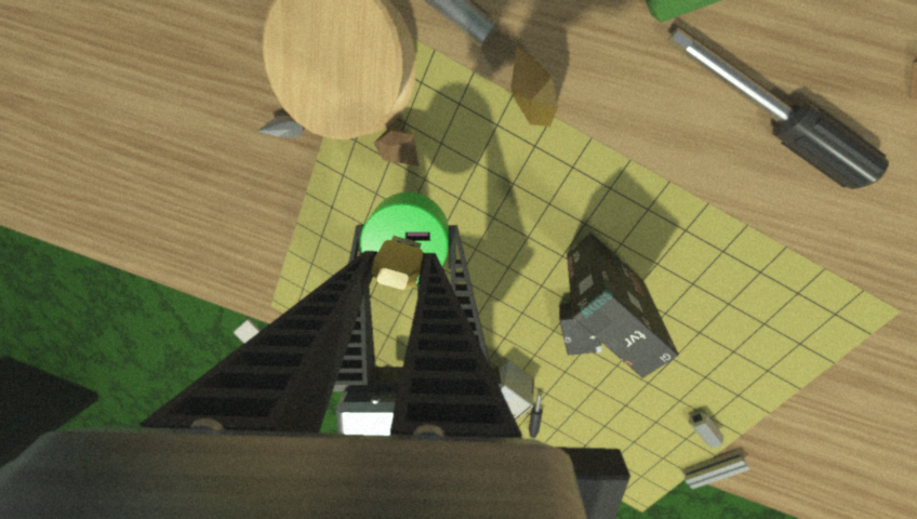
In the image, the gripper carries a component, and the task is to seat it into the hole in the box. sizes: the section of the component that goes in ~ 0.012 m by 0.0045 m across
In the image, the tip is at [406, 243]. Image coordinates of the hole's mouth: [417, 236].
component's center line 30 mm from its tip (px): [394, 274]
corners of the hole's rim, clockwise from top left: [404, 231], [430, 232], [430, 241], [405, 241]
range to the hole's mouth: 19.0 cm
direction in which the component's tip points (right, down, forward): [0.01, -0.38, 0.92]
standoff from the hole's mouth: 26.8 mm
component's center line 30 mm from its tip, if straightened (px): [395, 275]
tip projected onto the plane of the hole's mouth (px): [413, 223]
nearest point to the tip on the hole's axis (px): [411, 258]
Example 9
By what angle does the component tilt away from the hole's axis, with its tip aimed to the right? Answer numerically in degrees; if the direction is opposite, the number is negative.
1
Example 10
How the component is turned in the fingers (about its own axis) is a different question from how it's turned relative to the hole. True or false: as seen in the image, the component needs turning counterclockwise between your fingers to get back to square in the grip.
True
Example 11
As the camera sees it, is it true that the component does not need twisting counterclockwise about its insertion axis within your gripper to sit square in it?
No
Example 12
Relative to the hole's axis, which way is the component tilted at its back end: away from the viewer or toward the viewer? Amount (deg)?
0°
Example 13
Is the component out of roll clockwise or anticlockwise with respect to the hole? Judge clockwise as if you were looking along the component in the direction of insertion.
clockwise
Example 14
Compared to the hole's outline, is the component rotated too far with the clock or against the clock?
with
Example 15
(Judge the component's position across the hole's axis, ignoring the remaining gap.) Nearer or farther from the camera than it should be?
nearer
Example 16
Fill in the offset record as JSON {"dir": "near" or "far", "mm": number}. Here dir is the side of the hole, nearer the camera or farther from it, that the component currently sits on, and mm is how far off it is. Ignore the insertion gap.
{"dir": "near", "mm": 5.5}
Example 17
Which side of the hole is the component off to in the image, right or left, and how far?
Left, 3.8 mm
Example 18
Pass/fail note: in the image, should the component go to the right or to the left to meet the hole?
To the right
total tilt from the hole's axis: 1°
